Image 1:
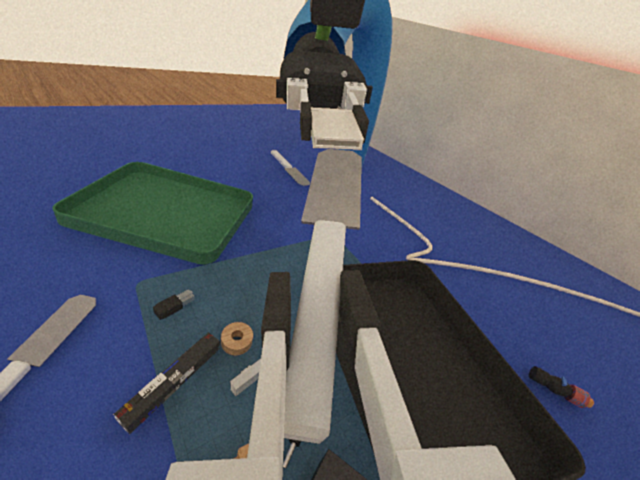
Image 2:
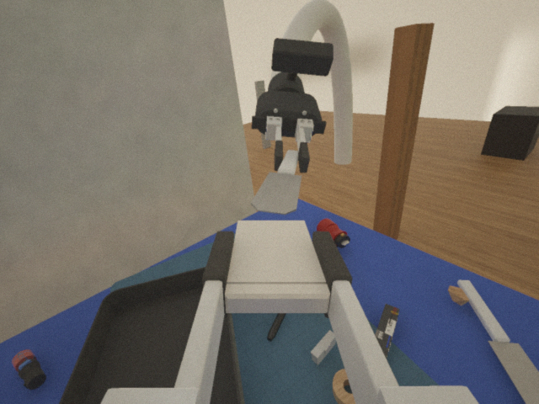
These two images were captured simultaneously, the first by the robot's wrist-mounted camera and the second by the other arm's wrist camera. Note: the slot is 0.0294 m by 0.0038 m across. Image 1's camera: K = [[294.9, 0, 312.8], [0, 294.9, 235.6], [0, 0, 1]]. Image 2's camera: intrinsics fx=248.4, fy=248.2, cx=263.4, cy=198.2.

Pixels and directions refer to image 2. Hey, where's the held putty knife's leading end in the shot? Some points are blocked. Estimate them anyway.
(271, 212)
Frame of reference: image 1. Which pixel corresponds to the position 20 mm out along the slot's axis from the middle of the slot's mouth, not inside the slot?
(342, 158)
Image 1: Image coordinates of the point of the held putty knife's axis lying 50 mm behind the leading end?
(334, 195)
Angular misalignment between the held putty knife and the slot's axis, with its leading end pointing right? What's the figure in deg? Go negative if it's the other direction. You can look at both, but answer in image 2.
-11.4
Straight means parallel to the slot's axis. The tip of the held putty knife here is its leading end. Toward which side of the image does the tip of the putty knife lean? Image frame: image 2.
Left
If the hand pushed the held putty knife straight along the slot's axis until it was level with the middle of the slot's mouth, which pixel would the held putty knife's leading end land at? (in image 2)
(272, 223)
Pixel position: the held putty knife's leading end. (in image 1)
(340, 150)
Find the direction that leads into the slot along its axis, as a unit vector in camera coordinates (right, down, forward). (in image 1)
[-0.07, -0.69, 0.72]
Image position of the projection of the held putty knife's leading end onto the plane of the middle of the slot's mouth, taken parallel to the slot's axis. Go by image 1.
(337, 140)
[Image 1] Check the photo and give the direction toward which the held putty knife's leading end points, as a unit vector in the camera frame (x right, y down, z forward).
[0.13, -0.68, 0.72]
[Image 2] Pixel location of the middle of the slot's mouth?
(271, 227)
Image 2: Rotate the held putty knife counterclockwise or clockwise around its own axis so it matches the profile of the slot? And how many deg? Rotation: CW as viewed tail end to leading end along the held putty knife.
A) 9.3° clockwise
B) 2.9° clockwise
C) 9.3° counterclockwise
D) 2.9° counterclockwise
B
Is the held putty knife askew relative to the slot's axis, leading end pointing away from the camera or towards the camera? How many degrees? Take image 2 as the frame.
towards, 1.1°
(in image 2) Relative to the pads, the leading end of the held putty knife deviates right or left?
left
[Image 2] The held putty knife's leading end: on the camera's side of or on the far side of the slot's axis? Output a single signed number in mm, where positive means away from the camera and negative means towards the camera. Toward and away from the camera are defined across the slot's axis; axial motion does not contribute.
-1.9
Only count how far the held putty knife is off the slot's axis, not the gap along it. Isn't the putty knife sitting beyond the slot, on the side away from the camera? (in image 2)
No
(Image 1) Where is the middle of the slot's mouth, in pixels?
(338, 143)
